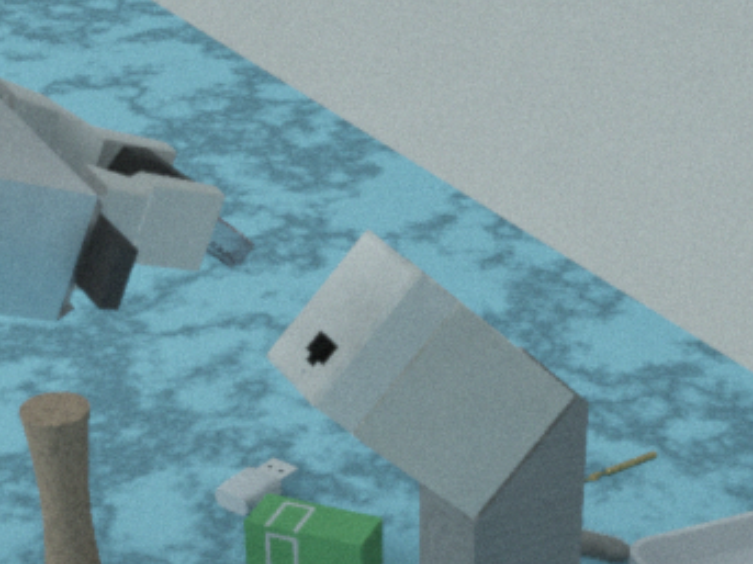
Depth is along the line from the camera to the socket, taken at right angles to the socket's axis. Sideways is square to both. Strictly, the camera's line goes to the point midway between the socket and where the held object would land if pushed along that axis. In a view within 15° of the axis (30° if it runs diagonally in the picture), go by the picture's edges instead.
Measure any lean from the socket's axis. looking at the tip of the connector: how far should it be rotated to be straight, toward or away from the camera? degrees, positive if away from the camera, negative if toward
+10°
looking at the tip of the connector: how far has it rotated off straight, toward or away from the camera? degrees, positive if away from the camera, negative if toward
-10°
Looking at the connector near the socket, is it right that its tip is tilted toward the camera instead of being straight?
Yes
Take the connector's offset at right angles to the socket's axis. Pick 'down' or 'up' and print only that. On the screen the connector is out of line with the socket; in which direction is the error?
up
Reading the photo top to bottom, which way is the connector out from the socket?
Toward the top
